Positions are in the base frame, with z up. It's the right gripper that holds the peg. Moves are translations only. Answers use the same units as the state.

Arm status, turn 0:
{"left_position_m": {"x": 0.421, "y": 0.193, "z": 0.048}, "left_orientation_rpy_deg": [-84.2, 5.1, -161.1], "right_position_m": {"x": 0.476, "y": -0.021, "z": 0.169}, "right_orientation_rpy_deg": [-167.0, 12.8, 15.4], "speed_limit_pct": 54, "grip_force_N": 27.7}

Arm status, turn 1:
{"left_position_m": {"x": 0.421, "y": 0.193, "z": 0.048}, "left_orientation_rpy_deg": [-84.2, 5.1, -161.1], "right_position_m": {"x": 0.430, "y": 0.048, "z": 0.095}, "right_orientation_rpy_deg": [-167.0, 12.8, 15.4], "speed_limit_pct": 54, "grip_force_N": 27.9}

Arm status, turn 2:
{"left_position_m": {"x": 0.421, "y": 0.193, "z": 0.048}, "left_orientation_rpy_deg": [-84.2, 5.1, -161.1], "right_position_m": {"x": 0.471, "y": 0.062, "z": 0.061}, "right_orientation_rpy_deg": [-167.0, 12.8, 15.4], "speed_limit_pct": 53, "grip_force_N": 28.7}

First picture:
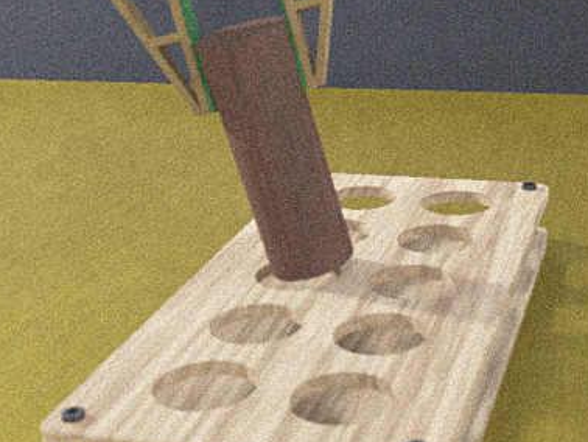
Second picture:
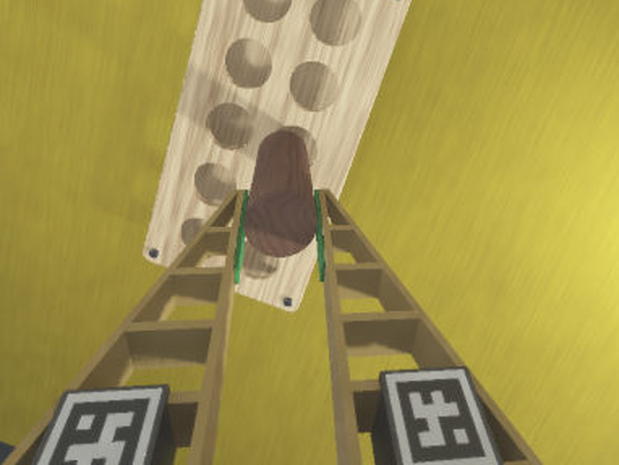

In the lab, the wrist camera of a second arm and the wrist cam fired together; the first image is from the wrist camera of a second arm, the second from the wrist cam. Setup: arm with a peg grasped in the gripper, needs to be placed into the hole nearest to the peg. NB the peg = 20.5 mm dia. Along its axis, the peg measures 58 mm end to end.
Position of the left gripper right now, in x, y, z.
{"x": 0.421, "y": 0.193, "z": 0.048}
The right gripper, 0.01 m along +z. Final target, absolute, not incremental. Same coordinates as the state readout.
{"x": 0.471, "y": 0.062, "z": 0.071}
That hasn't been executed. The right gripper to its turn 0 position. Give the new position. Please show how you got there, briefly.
Now at {"x": 0.471, "y": 0.062, "z": 0.061}
Move by {"x": 0.005, "y": -0.083, "z": 0.108}
x: 0.471 + 0.005 = 0.476
y: 0.062 - 0.083 = -0.021
z: 0.061 + 0.108 = 0.169
Answer: {"x": 0.476, "y": -0.021, "z": 0.169}
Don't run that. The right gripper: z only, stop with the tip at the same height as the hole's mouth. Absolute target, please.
{"x": 0.471, "y": 0.062, "z": 0.059}
